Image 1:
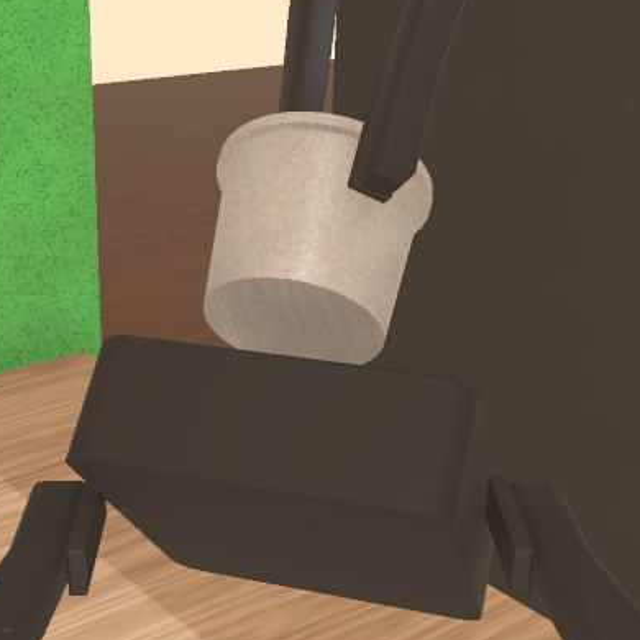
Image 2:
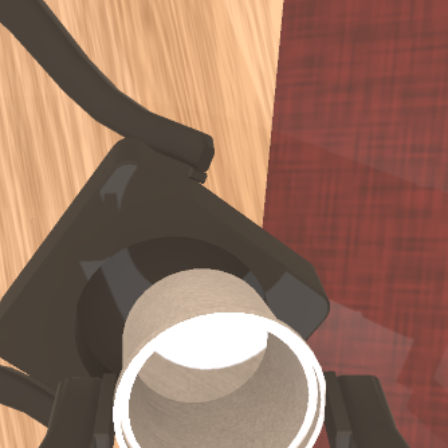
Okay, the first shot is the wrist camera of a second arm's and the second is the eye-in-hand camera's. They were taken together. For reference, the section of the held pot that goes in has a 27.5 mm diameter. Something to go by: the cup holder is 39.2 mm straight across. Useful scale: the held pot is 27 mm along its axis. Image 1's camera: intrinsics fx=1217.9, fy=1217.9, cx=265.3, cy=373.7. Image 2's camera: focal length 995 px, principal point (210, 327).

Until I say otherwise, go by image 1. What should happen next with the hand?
Swing the held pot's back end 4.6 deg towards the camera, pivoting on its leading end. Move the held pot 6.8 mm right. Then guide it straight in.
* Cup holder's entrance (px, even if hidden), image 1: (314, 435)
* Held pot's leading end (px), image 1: (293, 326)
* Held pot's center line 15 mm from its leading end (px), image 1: (311, 242)
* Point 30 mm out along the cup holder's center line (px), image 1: (357, 252)
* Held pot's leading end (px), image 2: (197, 338)
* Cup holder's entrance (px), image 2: (173, 329)
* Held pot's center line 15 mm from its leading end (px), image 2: (210, 377)
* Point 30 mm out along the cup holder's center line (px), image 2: (179, 403)
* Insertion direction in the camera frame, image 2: [-0.07, -0.42, 0.90]
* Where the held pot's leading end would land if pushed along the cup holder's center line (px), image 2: (193, 302)
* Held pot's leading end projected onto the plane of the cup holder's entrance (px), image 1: (267, 428)

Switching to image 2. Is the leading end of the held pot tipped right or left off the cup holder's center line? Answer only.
Left

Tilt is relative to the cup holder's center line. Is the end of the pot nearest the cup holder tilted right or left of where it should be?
left
